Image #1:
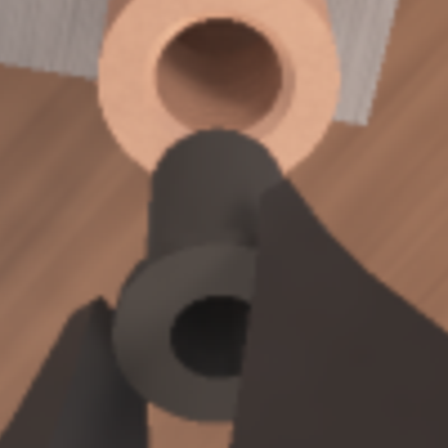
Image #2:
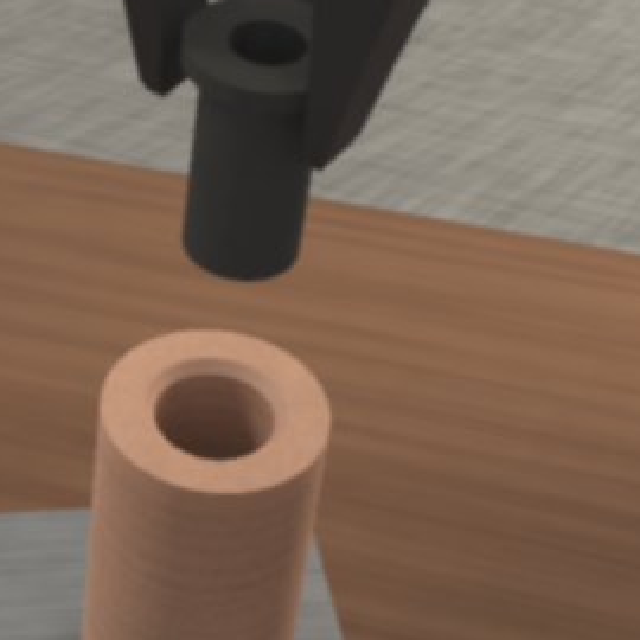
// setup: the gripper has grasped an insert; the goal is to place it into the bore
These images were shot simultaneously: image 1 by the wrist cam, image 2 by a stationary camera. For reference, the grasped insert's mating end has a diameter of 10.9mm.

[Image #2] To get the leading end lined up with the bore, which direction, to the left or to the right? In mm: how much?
0 mm
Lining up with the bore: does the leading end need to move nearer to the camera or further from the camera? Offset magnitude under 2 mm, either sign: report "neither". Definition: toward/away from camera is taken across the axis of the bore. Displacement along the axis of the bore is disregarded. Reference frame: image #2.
neither
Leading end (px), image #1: (217, 189)
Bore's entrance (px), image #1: (218, 82)
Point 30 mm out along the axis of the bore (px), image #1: (222, 237)
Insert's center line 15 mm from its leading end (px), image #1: (218, 284)
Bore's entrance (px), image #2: (215, 408)
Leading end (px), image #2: (240, 242)
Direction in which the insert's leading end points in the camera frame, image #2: [-0.07, 0.78, 0.62]
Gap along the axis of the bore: 21 mm
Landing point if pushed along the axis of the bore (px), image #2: (219, 410)
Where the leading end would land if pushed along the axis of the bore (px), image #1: (215, 84)
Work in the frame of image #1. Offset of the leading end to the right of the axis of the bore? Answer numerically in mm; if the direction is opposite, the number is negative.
0
